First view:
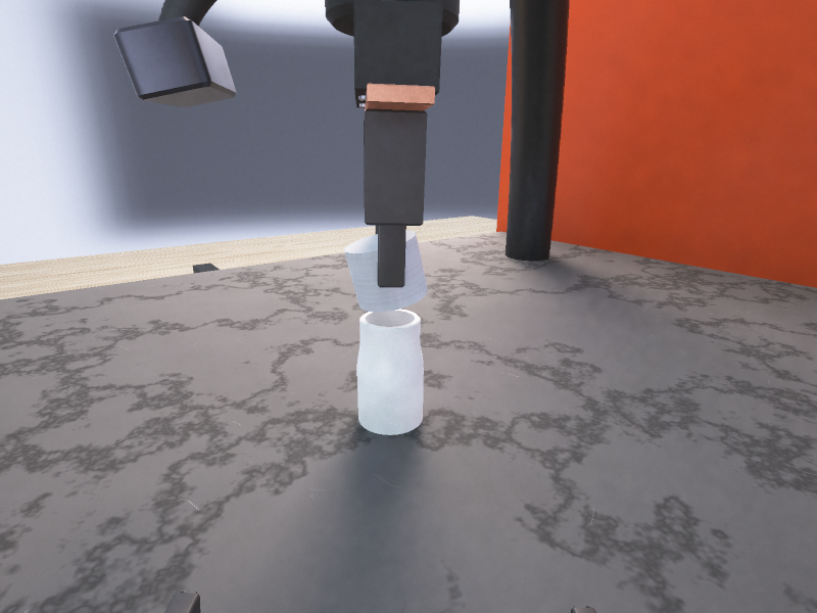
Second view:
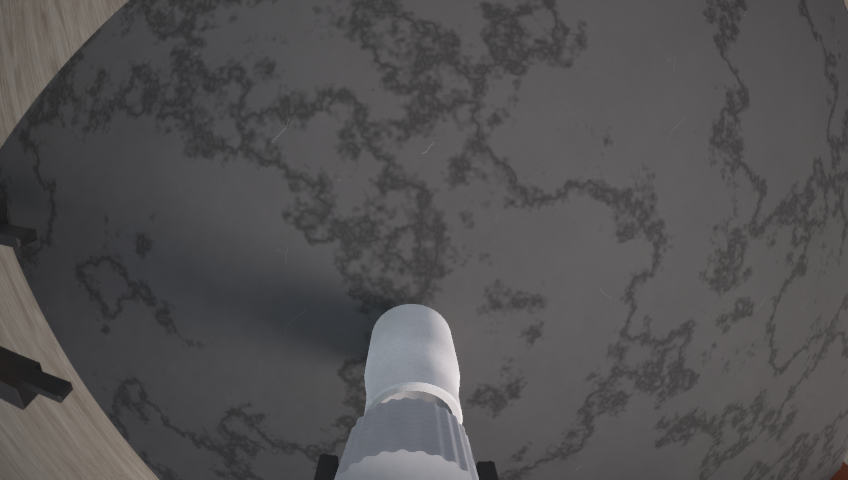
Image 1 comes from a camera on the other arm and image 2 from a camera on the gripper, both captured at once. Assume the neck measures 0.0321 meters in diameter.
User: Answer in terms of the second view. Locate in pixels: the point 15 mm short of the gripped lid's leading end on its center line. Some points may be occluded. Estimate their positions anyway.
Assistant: [407, 478]
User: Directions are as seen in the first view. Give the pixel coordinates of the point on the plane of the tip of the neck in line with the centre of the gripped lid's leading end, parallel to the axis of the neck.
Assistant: [393, 318]
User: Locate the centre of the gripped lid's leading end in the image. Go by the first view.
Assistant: [393, 297]
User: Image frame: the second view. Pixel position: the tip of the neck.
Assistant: [413, 423]
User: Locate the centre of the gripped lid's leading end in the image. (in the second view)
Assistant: [408, 451]
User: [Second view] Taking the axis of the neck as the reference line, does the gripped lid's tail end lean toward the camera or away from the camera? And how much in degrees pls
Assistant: Toward, 13°
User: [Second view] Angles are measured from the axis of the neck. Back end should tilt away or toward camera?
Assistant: away
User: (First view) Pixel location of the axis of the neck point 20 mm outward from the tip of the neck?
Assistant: [389, 281]
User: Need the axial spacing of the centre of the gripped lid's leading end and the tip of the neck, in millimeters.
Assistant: 11.8 mm
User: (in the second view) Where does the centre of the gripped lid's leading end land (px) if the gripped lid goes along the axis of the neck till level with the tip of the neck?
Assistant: [408, 427]
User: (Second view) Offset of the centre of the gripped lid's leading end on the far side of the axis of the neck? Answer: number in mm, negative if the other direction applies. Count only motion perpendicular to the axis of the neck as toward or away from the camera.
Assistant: +1.7
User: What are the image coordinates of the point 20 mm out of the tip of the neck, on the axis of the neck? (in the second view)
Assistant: [414, 465]
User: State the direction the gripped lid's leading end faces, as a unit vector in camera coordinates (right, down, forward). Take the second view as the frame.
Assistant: [-0.01, 0.01, 1.00]
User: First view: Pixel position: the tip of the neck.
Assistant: [390, 317]
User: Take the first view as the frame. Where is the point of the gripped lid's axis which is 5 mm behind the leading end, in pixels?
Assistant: [391, 288]
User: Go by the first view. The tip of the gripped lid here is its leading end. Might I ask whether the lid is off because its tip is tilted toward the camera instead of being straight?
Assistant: No
